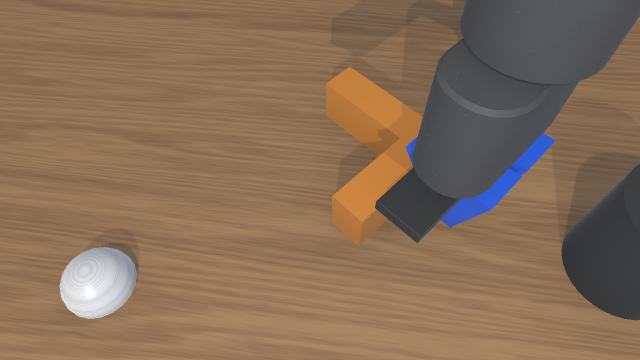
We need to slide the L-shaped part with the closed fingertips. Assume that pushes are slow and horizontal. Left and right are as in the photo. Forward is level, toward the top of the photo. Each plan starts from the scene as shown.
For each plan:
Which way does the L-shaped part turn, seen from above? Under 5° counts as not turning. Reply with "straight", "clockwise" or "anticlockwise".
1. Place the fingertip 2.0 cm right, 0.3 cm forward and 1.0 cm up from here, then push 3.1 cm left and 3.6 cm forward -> anticlockwise
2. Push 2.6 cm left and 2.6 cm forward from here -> straight
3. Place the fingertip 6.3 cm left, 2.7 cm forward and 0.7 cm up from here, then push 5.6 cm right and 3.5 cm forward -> clockwise
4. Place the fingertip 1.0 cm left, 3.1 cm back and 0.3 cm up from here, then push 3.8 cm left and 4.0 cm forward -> clockwise
